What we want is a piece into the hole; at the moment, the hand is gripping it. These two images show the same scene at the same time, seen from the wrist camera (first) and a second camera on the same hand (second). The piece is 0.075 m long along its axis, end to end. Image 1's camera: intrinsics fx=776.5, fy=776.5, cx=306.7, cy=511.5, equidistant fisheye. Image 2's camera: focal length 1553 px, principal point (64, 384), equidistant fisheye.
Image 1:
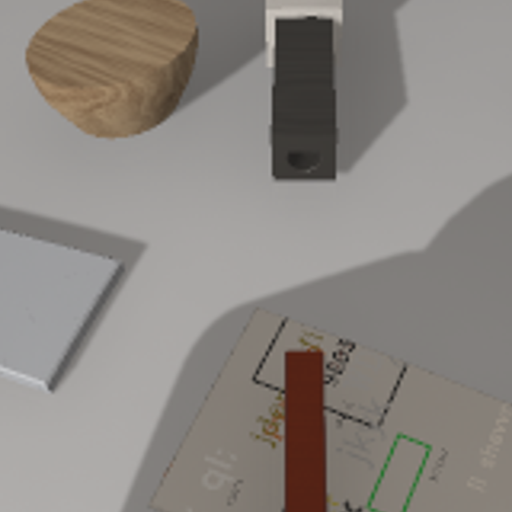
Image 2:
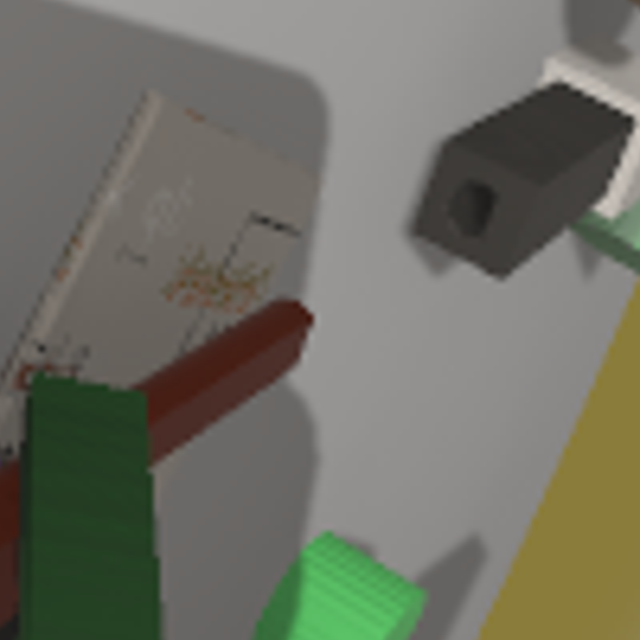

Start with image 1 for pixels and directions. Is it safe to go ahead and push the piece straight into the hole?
Yes. It's lined up and straight, so guide it straight in.
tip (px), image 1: (304, 356)
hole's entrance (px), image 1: (304, 159)
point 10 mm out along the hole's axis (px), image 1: (304, 189)
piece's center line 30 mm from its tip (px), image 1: (305, 503)
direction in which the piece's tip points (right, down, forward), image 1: [-0.01, -0.94, 0.33]
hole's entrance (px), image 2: (474, 210)
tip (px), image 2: (288, 332)
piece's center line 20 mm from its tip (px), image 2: (189, 397)
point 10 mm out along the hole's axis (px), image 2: (446, 228)
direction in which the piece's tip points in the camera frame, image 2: [0.59, -0.34, 0.74]
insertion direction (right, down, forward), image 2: [0.58, -0.33, 0.74]
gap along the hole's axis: 53.7 mm
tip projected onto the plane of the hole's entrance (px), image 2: (474, 210)
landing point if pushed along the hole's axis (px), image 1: (303, 158)
